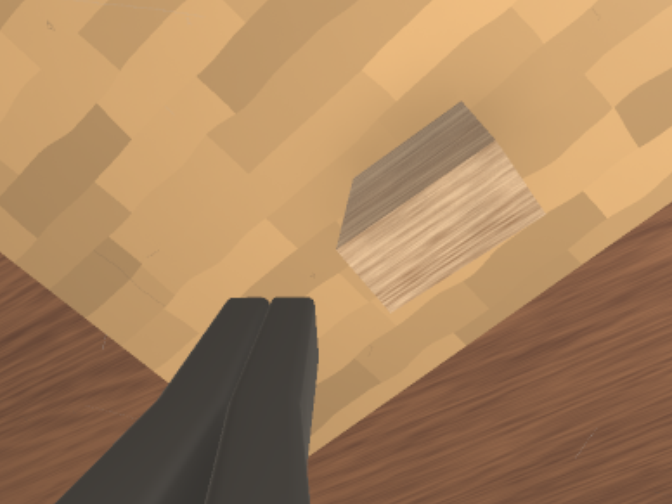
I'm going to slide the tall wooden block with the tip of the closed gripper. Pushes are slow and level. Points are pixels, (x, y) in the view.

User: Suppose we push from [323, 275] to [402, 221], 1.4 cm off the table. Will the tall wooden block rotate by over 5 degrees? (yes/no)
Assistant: yes
